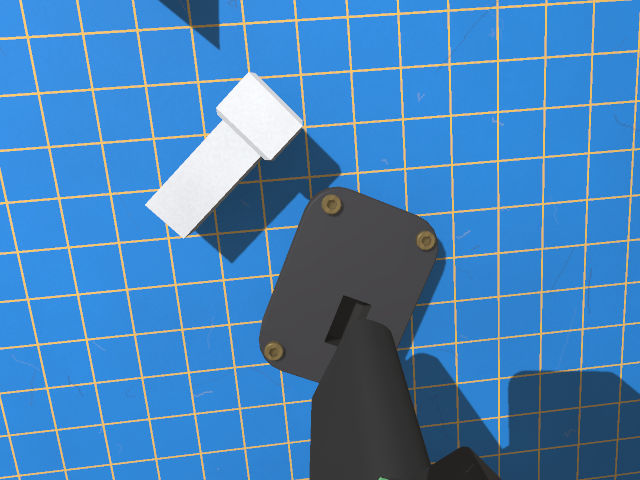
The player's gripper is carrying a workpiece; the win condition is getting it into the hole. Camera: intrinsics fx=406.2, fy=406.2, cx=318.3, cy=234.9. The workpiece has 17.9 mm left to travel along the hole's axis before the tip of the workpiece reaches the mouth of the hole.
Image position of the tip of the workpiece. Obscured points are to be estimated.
[348, 352]
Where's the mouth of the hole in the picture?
[347, 323]
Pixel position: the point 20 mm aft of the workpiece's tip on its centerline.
[355, 415]
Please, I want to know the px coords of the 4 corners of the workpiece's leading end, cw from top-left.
[347, 333], [366, 340], [350, 370], [331, 364]
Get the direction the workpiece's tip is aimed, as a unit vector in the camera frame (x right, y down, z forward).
[0.00, -0.33, 0.94]
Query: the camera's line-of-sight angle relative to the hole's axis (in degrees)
24°
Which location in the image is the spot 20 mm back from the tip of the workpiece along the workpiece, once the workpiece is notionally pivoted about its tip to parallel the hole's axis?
[364, 400]
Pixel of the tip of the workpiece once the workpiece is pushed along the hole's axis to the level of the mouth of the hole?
[339, 323]
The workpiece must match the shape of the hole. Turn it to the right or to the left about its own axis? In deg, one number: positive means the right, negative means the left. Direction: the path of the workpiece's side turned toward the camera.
-1
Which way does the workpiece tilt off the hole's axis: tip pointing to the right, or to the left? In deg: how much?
right, 7°
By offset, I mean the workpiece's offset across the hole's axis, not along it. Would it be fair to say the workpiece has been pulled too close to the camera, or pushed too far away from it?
pulled
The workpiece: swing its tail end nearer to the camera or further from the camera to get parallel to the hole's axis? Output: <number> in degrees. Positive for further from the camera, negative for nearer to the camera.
-7
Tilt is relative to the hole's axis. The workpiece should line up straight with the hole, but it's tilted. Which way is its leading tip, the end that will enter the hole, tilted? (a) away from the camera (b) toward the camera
b
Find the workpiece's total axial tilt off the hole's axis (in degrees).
10°
